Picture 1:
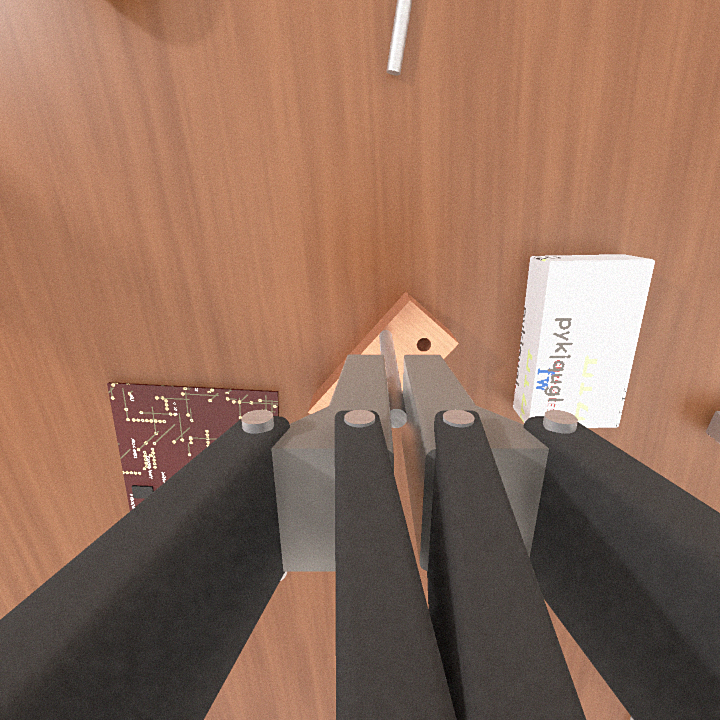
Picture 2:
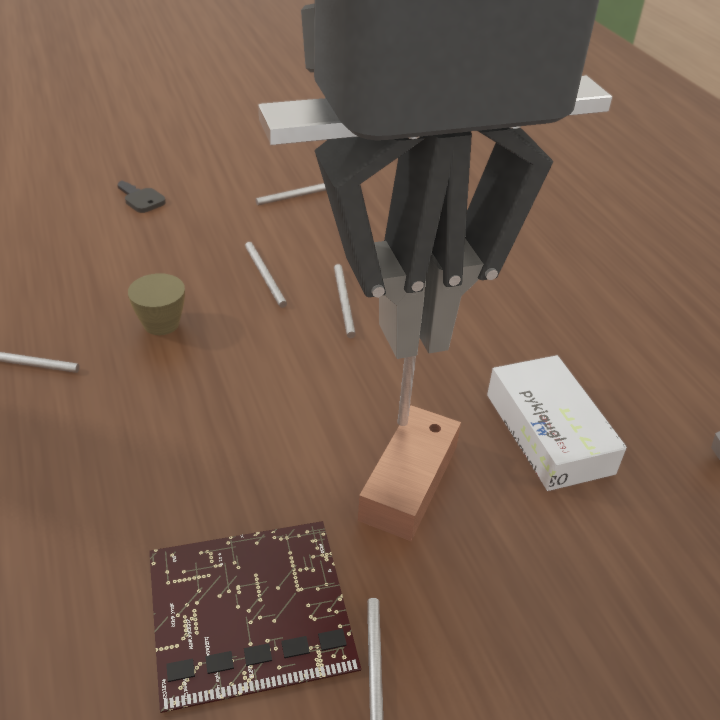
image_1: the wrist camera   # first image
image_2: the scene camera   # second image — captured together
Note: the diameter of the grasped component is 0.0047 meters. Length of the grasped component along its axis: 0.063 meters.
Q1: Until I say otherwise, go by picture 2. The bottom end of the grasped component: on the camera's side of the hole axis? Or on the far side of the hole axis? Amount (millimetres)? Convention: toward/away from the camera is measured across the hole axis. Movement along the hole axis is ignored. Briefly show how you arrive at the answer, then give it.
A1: Picture 2: leading end at [402, 422], hole at [435, 428]
Picture 1: leading end at [385, 336], hole at [423, 344]
Let g be the gap along the axis, d the offset away from picture 2's camera, and s the offset to the right in picture 2
s ≈ -14.8 mm
In picture 2 it looks 0.3 mm out along the axis: 0.7 g + 0.72 d + 0.02 s = 0.3
In picture 1 it looks -8.0 mm out along the axis: 0.33 g - 0.62 d + 0.71 s = -8.0
Solving: g = 3.2 mm, d = -2.3 mm
Final answer: Camera's side, 2.3 mm
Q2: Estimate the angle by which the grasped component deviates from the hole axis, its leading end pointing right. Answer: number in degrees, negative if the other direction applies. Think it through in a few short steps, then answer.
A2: Leading end at [402, 422]
30 mm back along its center line: [408, 373]
If it were straight, that would be at [408, 373]
The difference has a component of 0.0 px right
At about 2.35 px/mm, that's 0.0 / 2.35 = 0.0 mm
Its rear end leans asin(0.0 / 30) = 0° that way
Final answer: 0
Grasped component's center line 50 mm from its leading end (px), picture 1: [393, 394]
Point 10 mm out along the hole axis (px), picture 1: [427, 353]
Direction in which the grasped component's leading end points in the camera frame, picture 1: [0.00, -0.35, 0.94]
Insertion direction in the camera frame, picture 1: [0.00, -0.35, 0.94]
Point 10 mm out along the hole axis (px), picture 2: [437, 412]
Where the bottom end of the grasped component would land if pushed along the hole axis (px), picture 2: [402, 427]
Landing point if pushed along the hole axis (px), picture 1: [385, 333]
